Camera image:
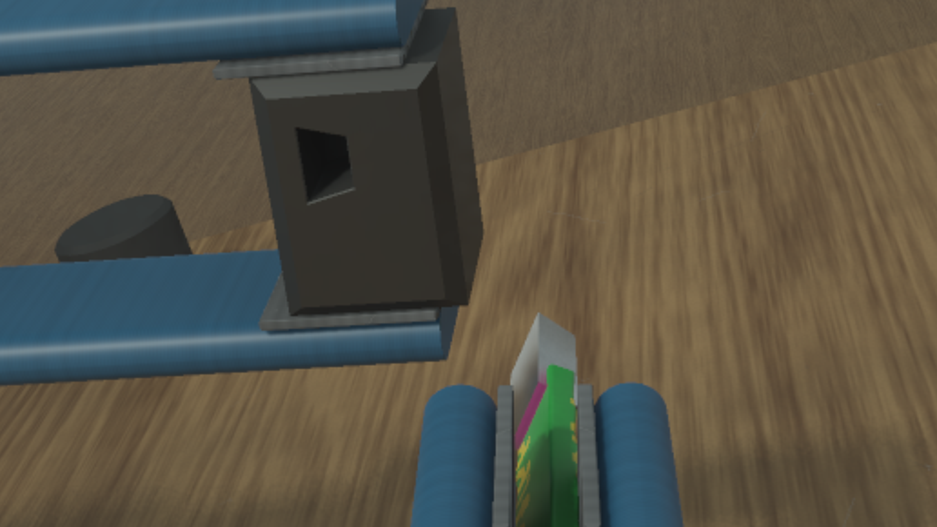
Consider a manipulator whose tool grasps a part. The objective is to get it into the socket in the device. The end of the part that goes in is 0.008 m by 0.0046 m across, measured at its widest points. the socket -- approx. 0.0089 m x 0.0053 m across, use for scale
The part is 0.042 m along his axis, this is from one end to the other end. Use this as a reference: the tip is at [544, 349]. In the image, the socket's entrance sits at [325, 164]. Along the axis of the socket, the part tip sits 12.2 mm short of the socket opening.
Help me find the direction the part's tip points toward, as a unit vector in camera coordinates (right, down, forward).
[-0.01, -0.35, 0.94]

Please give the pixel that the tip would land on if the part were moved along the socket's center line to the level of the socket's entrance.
[551, 293]

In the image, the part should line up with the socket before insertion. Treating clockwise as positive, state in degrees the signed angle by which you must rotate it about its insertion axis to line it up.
-27°

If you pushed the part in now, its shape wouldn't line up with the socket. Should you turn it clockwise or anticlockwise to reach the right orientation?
Turn it anticlockwise.

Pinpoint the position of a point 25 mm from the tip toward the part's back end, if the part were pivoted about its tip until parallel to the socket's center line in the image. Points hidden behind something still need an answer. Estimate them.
[528, 488]

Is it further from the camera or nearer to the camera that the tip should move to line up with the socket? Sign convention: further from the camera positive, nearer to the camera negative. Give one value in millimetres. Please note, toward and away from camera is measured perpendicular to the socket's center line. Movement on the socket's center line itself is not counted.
-8.2

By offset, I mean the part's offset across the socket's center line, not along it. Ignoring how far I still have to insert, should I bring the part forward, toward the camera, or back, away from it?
I should bring it forward.

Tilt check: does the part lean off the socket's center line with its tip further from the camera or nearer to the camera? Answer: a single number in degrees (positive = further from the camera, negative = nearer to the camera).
2

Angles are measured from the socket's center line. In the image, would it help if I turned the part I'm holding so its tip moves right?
Yes

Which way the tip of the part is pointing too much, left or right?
It points too much to the left.
